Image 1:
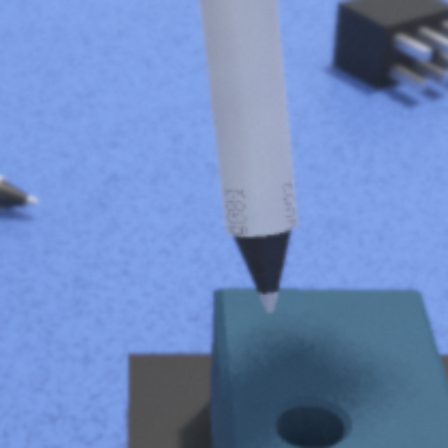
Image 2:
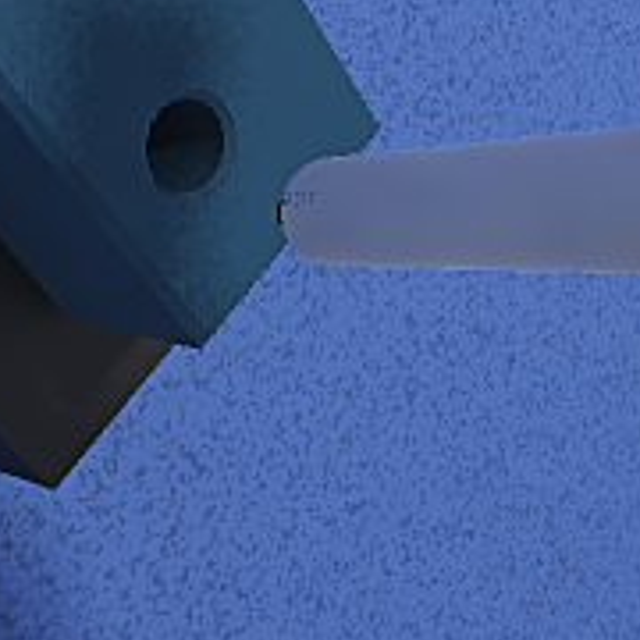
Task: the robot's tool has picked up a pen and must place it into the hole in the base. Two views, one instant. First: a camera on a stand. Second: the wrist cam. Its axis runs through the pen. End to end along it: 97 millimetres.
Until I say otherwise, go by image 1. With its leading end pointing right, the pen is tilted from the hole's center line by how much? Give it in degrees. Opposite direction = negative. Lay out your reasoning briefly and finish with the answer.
Leading end at [270, 311]
30 mm back along its center line: [248, 103]
If it were straight, that would be at [283, 122]
The difference has a component of 38.5 px left
At about 7.42 px/mm, that's 38.5 / 7.42 = 5.2 mm
Its tail end leans asin(5.2 / 30) = 10° that way, so its leading end points right
=> 10
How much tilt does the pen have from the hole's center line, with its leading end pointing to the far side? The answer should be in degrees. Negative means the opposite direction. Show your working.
If it were straight, the pen would be seen about 56° from end-on
It's seen about 74° from end-on
Its tail end leans 74 - 56 = 18° to the far side, so its leading end points to the near side
=> -18
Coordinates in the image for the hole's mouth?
[311, 422]
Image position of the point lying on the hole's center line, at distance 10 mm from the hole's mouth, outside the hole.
[316, 371]
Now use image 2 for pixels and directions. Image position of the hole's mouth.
[192, 146]
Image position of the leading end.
[277, 214]
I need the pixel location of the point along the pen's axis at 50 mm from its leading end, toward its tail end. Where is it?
[551, 203]
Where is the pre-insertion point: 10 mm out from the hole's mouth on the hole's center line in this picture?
[252, 154]
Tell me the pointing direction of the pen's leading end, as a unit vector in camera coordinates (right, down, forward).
[-0.61, 0.07, 0.79]
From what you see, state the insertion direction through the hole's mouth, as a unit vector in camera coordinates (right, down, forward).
[-0.82, -0.07, 0.56]
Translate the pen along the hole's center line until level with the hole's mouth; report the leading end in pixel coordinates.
[147, 192]
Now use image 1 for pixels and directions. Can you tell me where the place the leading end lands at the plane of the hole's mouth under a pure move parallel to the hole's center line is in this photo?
[262, 421]
